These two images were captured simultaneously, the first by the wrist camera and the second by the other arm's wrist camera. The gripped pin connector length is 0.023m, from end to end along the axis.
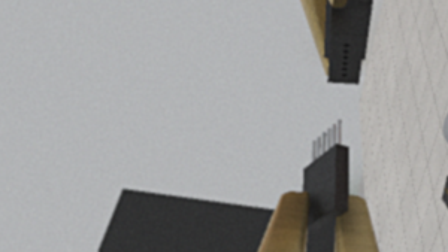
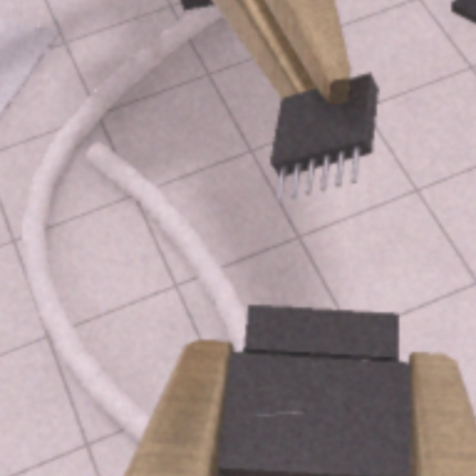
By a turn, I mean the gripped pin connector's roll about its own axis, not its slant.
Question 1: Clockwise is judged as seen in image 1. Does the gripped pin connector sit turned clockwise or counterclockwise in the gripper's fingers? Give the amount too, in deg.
clockwise, 26.8°
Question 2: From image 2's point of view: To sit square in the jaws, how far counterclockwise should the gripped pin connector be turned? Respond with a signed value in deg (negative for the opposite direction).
-26.8
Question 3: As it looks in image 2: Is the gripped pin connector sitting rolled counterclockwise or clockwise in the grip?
counterclockwise
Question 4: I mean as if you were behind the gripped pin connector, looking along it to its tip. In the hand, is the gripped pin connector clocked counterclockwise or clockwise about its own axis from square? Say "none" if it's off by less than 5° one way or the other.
clockwise
